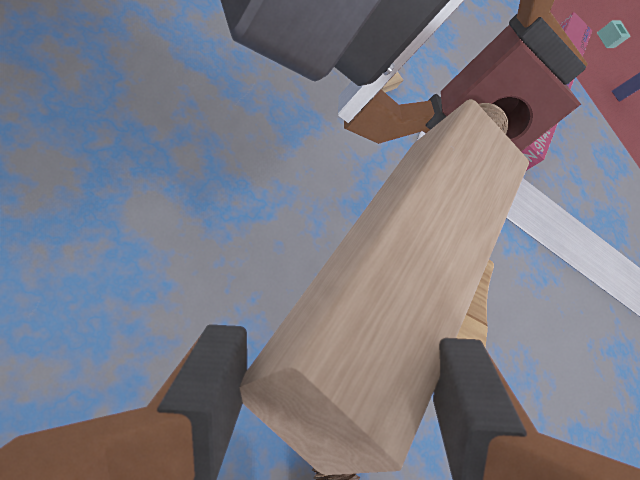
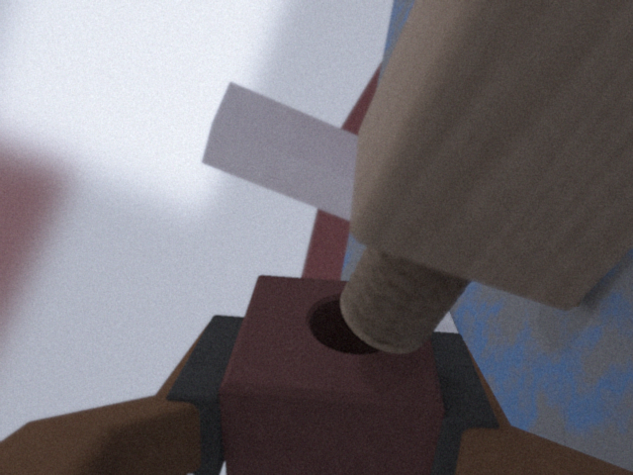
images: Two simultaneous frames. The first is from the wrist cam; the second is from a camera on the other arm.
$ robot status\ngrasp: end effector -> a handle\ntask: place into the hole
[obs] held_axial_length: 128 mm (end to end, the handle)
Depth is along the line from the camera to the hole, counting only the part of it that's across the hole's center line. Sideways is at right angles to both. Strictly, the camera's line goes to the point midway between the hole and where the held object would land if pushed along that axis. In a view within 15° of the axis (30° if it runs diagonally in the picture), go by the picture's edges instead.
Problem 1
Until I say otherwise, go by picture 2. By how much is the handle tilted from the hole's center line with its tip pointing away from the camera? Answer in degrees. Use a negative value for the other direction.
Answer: 10
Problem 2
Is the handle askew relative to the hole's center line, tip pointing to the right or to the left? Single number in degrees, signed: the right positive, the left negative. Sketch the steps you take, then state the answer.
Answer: Tip at (383, 315)
30 mm back along its center line: (477, 166)
If it were straight, that would be at (406, 135)
The difference has a component of 71.8 px to the right
At about 7.85 px/mm, that's 71.8 / 7.85 = 9.1 mm
Its tail end leans asin(9.1 / 30) = 18° that way, so its tip points to the left
Final answer: -18
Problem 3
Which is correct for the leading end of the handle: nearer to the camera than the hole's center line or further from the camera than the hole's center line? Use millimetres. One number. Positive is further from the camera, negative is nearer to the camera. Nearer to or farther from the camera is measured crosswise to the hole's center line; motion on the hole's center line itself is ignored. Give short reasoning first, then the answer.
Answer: Picture 2: tip at (383, 315), hole at (354, 321)
Picture 1: tip at (485, 122), hole at (506, 120)
Let g be the gap along the axis, d the offset away from picture 2's camera, and s the offset to the right in picture 2
s ≈ 4.9 mm
In picture 2 it looks 1.5 mm out along the axis: 0.79 g + 0.61 d - 0.02 s = 1.5
In picture 1 it looks -1.9 mm out along the axis: 0.4 g + 0.88 d + 0.26 s = -1.9
Solving: g = 7.4 mm, d = -7.0 mm
Final answer: -7.0
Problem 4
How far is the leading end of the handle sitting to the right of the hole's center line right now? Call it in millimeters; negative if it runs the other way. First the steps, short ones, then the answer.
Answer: Tip at (383, 315), hole at (354, 321)
Gap along the axis ≈ 7.3 mm
Pushed straight in, it lands at (379, 349)
Its miss has a component of 27.6 px to the right
Scale that way ≈ 5.66 px/mm
Offset = 27.6 / 5.66 = 4.9 mm
Final answer: 4.9
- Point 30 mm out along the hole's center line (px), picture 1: (519, 155)
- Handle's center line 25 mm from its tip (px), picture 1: (465, 157)
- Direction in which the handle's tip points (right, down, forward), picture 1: [0.48, -0.60, 0.64]
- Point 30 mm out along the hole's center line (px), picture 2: (368, 167)
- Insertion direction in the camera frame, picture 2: [-0.03, 0.88, 0.47]
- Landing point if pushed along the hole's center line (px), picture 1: (483, 115)
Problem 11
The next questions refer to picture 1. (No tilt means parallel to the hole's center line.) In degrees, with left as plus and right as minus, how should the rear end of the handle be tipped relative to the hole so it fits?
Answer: -20°
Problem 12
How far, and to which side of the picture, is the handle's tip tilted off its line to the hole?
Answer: 20° to the right
